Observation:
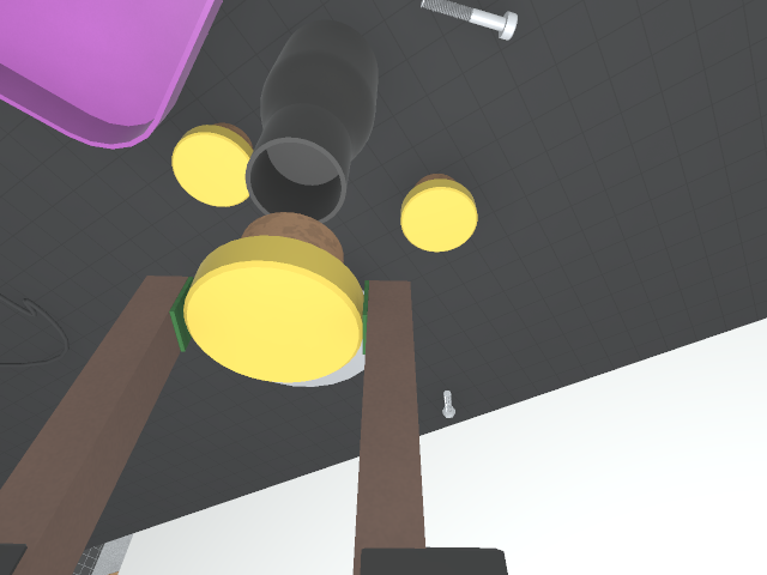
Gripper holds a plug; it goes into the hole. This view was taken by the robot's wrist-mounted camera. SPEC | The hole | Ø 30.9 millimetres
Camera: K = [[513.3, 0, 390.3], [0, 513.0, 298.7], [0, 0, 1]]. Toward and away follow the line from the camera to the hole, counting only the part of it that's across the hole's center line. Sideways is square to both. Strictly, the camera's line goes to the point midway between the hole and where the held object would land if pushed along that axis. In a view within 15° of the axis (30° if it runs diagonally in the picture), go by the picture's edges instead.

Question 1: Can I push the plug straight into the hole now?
No. Tilt the plug's rear end 3 degrees towards the camera, pivoting on its leading end. Move the plug 5 mm left and 3 mm away from the camera. Then slide it straight in.
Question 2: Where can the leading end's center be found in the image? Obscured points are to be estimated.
(292, 255)
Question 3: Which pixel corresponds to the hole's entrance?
(296, 185)
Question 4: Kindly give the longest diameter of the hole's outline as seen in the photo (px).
93
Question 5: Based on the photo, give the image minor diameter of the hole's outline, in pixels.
78
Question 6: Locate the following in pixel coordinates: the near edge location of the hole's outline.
(306, 145)
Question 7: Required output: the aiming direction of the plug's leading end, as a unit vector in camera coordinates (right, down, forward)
[0.01, -0.70, 0.72]
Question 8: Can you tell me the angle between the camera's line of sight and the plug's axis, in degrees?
41
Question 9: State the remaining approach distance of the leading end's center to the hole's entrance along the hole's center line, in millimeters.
41 mm
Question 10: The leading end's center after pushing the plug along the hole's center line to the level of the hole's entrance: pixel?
(311, 182)
